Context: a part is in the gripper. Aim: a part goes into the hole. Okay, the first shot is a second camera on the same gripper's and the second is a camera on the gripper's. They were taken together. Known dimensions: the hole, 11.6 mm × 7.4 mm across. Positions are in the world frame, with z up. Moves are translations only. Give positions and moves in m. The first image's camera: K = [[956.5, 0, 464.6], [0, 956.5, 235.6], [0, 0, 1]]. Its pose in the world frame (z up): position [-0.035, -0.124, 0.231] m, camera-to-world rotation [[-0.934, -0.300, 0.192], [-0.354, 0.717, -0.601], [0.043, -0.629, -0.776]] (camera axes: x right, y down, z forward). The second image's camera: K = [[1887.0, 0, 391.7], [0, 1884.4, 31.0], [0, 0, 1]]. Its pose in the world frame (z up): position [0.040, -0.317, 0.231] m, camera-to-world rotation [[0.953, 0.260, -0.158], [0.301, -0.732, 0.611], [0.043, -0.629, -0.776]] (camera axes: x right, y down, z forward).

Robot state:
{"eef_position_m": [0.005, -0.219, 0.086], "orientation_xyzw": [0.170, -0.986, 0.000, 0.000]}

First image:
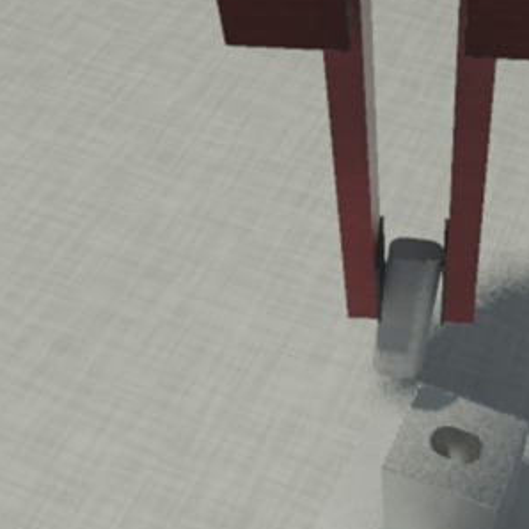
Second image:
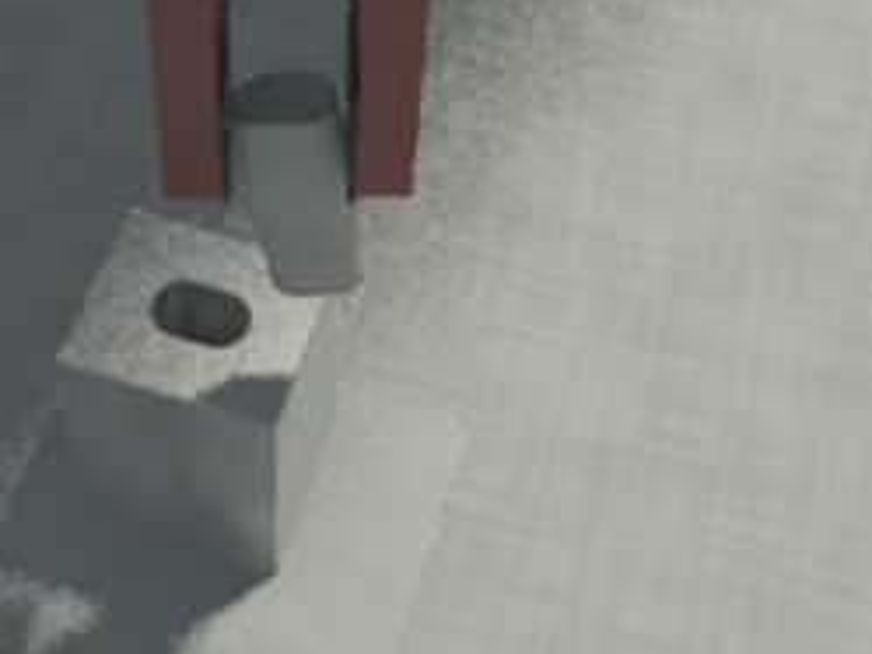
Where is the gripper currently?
[0.005, -0.219, 0.086]
